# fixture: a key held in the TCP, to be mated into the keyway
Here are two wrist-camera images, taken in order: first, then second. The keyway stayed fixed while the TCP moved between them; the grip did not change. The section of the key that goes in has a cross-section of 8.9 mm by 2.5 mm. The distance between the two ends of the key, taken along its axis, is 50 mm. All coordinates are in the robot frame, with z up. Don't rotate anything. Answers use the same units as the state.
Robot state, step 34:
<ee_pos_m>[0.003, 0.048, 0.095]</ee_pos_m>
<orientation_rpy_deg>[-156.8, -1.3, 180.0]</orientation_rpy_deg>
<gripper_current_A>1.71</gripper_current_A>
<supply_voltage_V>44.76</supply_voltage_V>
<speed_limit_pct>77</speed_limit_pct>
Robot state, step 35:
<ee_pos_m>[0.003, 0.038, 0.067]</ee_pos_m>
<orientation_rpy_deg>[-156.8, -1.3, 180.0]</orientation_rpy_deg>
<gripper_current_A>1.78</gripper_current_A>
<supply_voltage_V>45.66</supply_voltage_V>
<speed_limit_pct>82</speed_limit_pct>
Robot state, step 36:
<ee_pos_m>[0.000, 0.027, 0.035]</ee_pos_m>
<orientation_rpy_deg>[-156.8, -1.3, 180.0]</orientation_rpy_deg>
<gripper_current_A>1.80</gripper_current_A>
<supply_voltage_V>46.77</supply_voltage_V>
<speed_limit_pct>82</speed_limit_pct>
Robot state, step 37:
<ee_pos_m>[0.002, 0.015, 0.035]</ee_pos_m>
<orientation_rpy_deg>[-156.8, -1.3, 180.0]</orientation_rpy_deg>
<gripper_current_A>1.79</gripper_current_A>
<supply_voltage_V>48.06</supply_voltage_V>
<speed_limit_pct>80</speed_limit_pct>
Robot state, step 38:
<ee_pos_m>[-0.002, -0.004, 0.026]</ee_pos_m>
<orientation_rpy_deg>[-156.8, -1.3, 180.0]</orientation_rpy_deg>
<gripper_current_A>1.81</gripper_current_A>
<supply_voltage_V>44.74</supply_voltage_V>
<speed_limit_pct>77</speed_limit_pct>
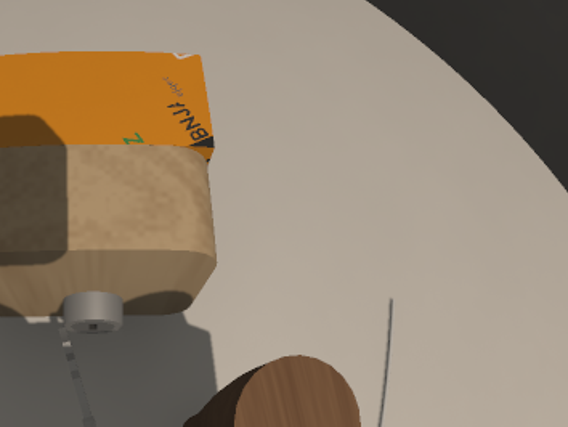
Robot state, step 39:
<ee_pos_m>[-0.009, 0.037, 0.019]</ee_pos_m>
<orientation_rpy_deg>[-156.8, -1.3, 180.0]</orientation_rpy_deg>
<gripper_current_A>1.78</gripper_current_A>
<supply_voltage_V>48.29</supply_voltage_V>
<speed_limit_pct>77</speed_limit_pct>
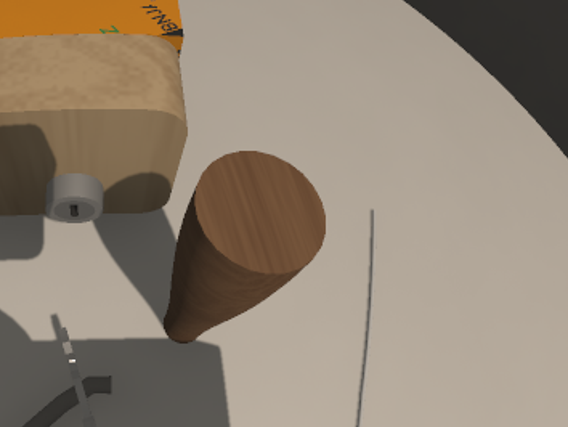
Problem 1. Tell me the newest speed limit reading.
77%
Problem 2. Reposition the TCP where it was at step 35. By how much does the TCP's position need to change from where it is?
[0.012, 0.001, 0.048]
